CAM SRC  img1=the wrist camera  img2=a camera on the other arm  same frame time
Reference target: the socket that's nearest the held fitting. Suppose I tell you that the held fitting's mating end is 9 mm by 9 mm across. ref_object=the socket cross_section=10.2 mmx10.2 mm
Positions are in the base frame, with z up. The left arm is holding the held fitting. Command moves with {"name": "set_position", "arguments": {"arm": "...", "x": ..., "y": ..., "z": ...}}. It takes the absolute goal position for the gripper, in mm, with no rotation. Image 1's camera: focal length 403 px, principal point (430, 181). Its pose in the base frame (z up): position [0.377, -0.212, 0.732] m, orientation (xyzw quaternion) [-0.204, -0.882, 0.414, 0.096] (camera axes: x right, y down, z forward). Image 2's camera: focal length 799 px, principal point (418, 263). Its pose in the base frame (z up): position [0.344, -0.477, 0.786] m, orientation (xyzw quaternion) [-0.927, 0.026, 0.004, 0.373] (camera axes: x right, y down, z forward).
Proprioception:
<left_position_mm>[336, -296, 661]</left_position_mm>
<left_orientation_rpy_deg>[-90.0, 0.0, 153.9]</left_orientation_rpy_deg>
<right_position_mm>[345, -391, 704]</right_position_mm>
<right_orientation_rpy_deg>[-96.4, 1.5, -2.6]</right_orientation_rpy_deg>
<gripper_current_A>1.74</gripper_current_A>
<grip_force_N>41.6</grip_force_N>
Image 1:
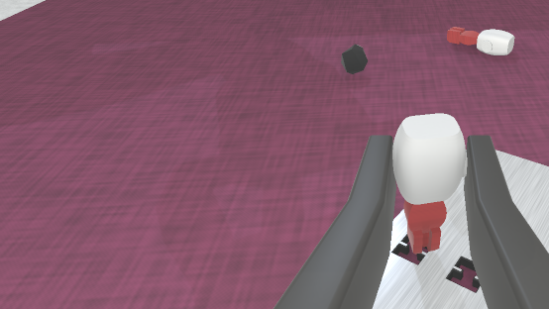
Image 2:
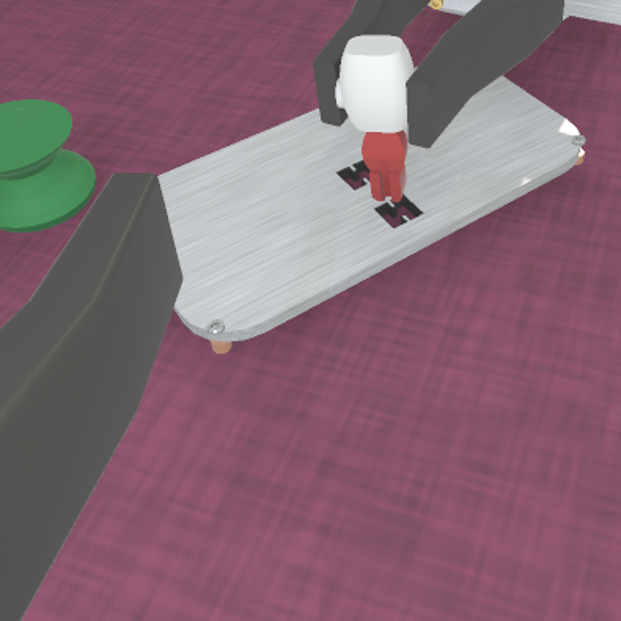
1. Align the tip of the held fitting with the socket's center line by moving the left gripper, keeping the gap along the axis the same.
{"name": "set_position", "arguments": {"arm": "left", "x": 338, "y": -299, "z": 661}}

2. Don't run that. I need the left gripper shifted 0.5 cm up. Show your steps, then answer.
Now at [336, -296, 661]
Move by [0, 0, 5]
x: 336 + 0 = 336
y: -296 + 0 = -296
z: 661 + 5 = 666
So: {"name": "set_position", "arguments": {"arm": "left", "x": 336, "y": -296, "z": 666}}
